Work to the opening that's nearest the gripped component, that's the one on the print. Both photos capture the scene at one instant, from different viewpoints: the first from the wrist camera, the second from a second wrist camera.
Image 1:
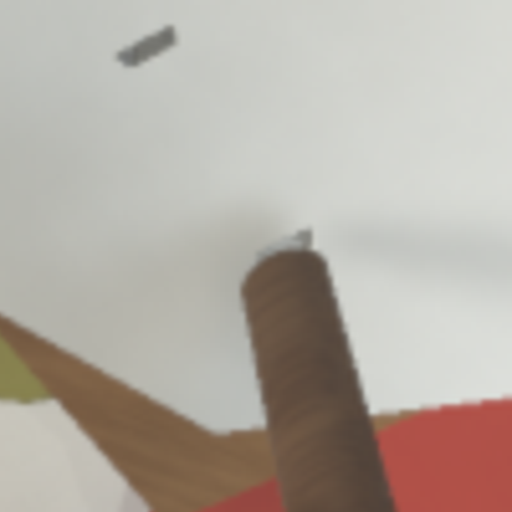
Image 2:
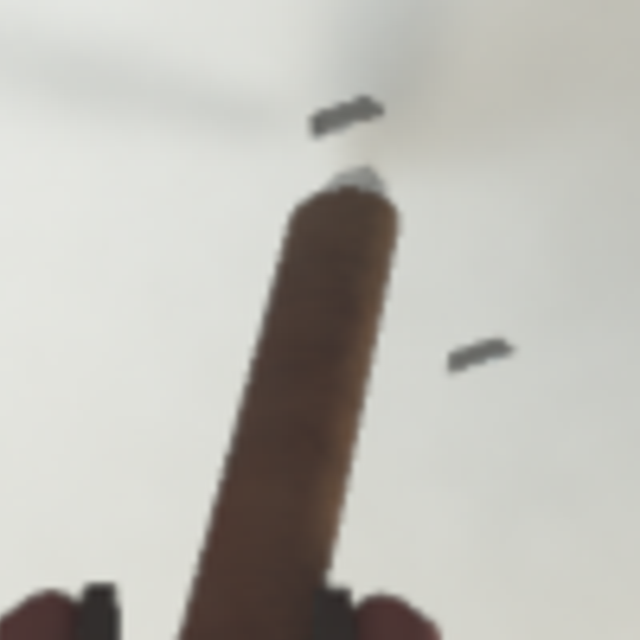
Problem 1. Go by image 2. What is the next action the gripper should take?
Swing the gripped component's tail end 5.3° right and 2.1° towards the camera, pivoting on its tip. Shift the gripped component 1.1 mm left and 2.3 mm towards the camera. Then guide it straight in.
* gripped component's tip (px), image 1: (276, 246)
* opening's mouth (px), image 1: (288, 248)
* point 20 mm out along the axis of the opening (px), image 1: (299, 399)
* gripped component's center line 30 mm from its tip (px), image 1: (332, 481)
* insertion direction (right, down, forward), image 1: [-0.06, -0.61, 0.79]
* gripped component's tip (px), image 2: (355, 173)
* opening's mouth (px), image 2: (342, 116)
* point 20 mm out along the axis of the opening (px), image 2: (325, 314)
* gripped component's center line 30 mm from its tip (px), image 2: (276, 513)
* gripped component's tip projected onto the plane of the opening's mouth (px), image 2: (357, 146)
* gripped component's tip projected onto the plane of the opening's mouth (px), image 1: (275, 226)
